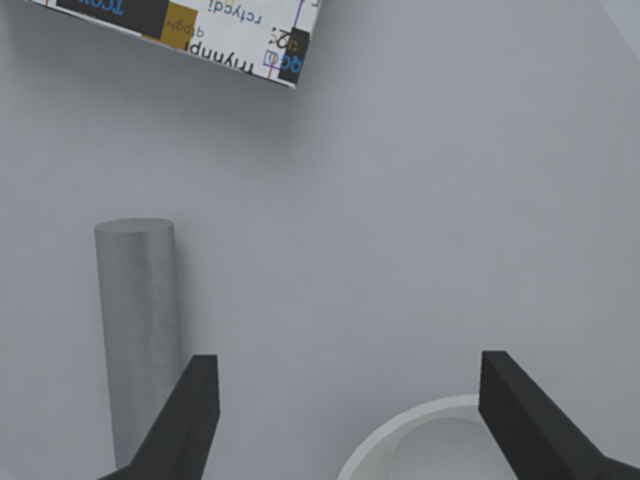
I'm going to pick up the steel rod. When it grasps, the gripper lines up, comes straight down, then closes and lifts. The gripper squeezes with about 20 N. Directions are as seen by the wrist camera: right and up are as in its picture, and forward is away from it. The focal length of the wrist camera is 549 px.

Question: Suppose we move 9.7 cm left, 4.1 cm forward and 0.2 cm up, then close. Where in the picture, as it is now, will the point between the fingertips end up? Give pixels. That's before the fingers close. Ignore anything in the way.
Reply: [46, 344]

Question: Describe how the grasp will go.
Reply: A finger hits the steel rod on the way in.
